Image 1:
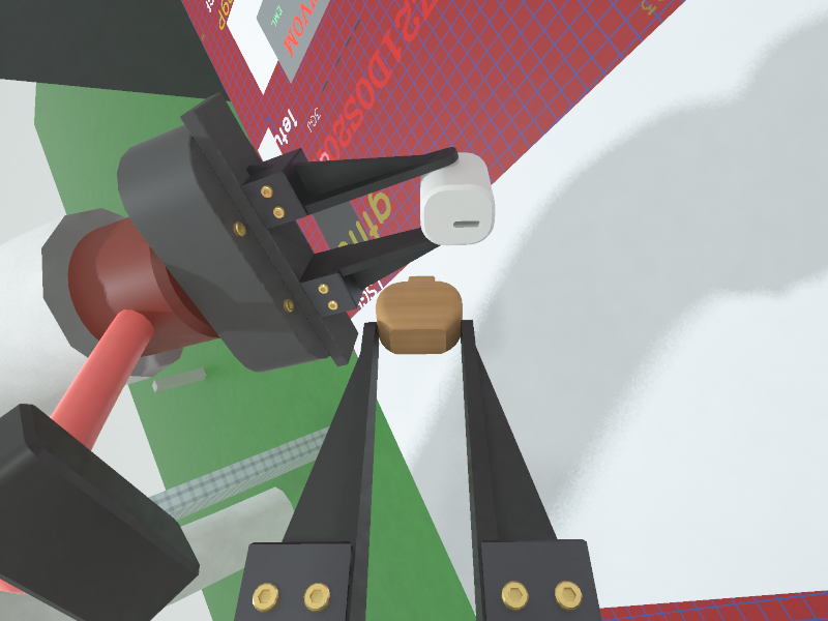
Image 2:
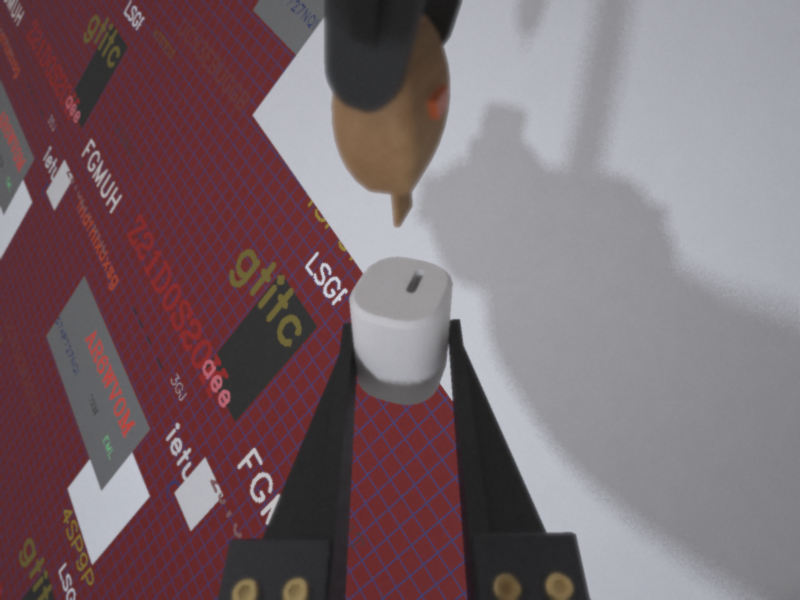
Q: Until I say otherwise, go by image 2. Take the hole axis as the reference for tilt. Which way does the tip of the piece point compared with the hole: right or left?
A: Right
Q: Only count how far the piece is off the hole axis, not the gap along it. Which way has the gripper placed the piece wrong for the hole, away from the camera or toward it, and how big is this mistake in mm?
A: Toward the camera, 14.2 mm.
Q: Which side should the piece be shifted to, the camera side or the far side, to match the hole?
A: The far side, 14.2 mm.
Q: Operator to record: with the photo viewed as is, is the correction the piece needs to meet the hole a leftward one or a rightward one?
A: Rightward
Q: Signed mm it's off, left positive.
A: 2.4 mm
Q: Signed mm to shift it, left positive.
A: -2.4 mm
